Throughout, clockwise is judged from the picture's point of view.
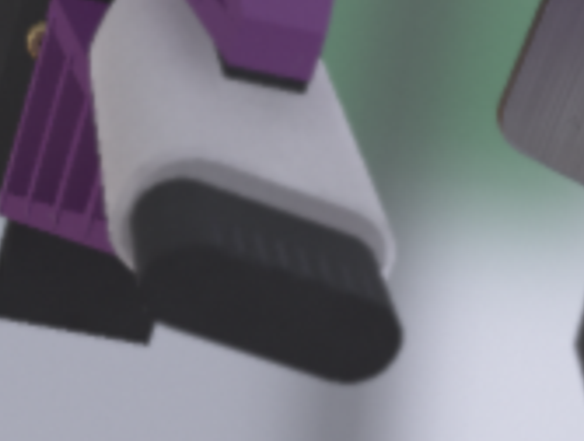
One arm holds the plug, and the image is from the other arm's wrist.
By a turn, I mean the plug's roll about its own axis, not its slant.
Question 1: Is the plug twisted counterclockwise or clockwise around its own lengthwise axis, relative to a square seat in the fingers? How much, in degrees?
9 degrees clockwise
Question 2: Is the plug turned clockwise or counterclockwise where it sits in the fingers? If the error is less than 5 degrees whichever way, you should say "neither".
clockwise
